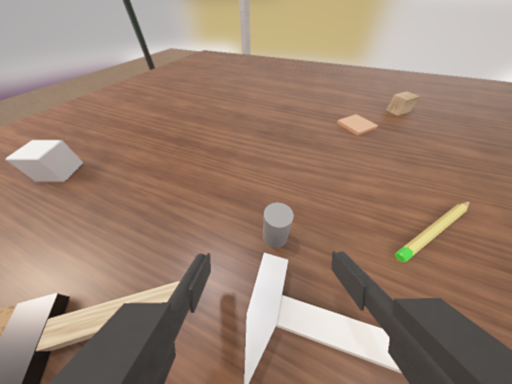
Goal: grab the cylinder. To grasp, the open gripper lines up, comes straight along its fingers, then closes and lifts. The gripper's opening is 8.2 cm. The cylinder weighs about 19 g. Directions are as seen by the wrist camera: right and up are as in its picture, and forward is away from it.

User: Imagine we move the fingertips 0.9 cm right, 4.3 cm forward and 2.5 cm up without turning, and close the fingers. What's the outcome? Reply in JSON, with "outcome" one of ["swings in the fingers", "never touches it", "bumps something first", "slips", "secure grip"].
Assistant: {"outcome": "secure grip"}

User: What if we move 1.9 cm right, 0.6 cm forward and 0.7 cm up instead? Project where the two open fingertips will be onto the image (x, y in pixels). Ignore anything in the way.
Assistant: (239, 248) and (353, 247)

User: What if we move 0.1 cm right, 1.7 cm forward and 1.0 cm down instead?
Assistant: (217, 266) and (323, 264)

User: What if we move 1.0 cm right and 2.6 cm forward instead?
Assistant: (230, 249) and (329, 248)

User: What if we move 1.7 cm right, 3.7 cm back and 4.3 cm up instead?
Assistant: (226, 200) and (401, 198)

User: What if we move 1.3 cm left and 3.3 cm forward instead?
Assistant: (205, 246) and (299, 245)

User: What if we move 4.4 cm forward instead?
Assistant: (222, 243) and (311, 241)
